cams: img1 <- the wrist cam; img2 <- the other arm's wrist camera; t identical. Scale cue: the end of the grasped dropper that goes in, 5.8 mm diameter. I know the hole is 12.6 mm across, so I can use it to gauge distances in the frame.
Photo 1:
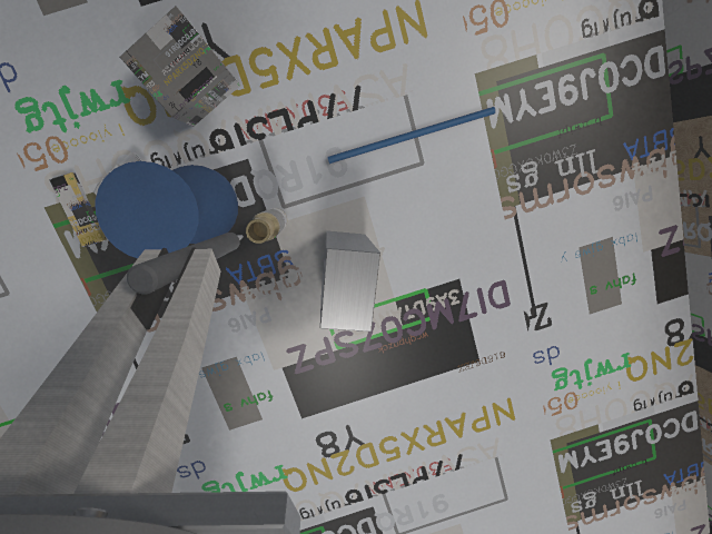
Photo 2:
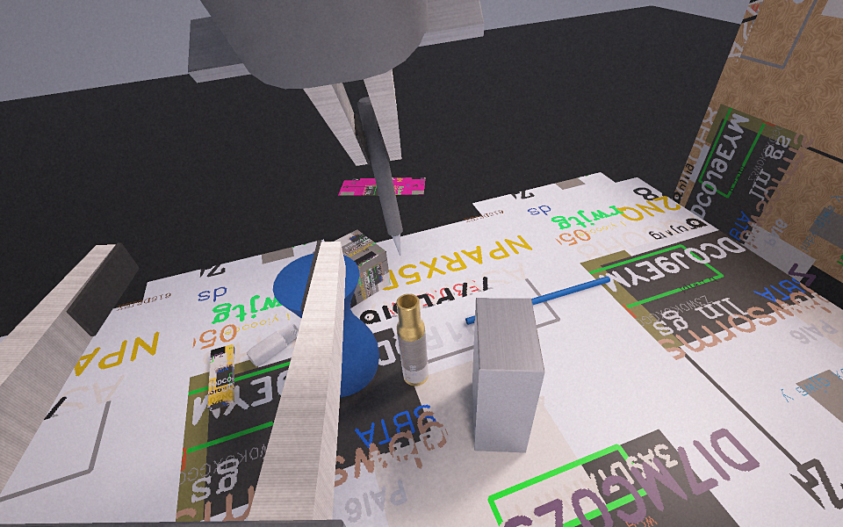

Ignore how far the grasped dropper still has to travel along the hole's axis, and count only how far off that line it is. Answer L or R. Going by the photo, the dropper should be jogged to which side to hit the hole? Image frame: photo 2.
R

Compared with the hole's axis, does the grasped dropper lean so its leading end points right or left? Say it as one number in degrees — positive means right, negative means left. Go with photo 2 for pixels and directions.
5

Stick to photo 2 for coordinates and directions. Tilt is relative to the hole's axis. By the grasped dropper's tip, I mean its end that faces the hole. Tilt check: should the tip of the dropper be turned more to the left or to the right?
left

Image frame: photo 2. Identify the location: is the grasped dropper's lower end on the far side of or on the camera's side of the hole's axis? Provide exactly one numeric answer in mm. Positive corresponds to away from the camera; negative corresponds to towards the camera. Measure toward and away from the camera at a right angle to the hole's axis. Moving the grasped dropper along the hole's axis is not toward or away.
2.0
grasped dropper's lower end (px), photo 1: [242, 236]
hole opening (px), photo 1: [258, 231]
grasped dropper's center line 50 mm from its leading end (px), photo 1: [205, 252]
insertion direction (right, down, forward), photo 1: [-0.08, -0.21, 0.97]
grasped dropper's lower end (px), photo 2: [400, 255]
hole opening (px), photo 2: [407, 301]
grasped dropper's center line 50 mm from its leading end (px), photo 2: [385, 186]
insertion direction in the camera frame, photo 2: [0.06, 0.75, 0.65]
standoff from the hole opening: 39.6 mm
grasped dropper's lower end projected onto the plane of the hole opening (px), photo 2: [405, 299]
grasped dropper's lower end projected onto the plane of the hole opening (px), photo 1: [255, 228]
